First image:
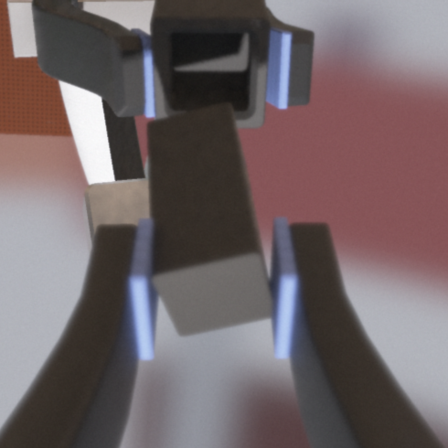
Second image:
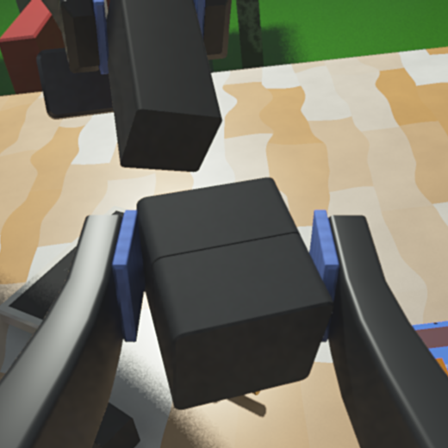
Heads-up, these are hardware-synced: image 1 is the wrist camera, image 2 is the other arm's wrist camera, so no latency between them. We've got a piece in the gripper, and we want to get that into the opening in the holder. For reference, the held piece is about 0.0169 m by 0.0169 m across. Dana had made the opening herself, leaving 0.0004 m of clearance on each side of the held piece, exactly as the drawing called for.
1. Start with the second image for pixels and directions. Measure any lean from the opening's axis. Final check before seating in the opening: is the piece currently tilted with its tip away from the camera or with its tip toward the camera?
It is tilted with its tip 8° away from the camera.
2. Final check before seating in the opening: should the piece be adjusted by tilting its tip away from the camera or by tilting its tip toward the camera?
It should be adjusted by tilting its tip 8° toward the camera.
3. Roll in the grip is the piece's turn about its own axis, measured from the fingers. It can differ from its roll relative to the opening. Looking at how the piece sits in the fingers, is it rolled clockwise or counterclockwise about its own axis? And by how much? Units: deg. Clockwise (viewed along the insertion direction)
Counterclockwise, 13 degrees
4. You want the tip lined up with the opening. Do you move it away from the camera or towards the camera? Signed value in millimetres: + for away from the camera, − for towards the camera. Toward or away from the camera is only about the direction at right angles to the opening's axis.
7.4
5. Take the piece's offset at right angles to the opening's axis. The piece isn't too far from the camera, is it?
No, it isn't.
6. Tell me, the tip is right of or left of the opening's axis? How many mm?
Left, 0.6 mm
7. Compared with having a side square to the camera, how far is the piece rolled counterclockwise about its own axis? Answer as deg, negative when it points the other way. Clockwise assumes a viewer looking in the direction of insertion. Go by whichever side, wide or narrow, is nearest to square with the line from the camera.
22
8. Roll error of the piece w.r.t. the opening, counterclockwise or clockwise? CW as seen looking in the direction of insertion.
Counterclockwise
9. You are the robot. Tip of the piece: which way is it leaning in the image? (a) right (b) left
b
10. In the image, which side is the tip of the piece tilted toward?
Left
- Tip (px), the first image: [198, 145]
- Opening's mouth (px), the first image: [210, 76]
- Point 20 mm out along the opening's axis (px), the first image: [210, 118]
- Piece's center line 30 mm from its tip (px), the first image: [211, 255]
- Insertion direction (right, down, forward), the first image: [-0.02, -0.63, 0.78]
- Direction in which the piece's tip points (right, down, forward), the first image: [-0.10, -0.74, 0.66]
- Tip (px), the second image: [170, 143]
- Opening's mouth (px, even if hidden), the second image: [204, 232]
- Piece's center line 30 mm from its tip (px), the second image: [151, 38]
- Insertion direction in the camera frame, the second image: [0.28, 0.75, -0.60]
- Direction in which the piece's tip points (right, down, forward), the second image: [0.18, 0.85, -0.49]
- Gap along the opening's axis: 18.1 mm
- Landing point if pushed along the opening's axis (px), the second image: [193, 209]
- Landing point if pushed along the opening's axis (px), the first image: [199, 106]
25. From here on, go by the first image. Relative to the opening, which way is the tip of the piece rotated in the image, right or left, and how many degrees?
Left, 5 degrees
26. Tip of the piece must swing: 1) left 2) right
2
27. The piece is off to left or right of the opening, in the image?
Left
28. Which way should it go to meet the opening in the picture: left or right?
Right
